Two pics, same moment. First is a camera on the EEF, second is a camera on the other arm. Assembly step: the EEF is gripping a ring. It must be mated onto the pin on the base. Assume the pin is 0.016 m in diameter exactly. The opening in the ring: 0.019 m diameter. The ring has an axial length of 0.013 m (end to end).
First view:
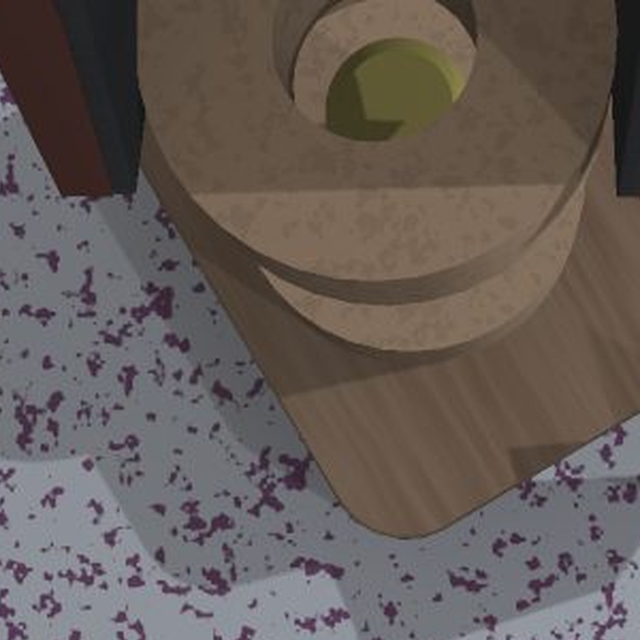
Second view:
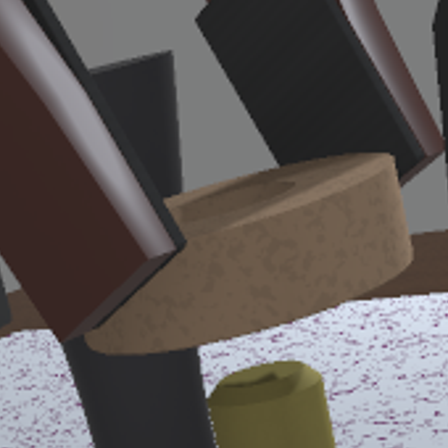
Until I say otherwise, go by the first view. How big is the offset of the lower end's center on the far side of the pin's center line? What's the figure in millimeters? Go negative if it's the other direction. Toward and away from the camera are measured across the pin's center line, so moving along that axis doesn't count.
-0.8
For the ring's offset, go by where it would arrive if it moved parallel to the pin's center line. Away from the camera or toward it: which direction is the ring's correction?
Away from the camera.
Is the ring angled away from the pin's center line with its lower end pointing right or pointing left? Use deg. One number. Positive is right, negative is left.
1.8
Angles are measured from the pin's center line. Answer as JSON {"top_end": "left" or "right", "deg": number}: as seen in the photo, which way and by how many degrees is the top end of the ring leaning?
{"top_end": "left", "deg": 1.8}
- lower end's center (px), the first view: (387, 83)
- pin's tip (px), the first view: (397, 106)
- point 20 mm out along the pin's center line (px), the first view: (386, 42)
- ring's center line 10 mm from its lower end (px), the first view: (377, 48)
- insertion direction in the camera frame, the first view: [0.02, -0.03, 1.00]
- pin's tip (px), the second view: (260, 373)
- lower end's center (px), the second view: (247, 299)
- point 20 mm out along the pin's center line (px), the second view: (229, 226)
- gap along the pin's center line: 10.4 mm
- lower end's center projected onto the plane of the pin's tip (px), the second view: (263, 374)
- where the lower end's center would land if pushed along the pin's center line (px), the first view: (393, 114)
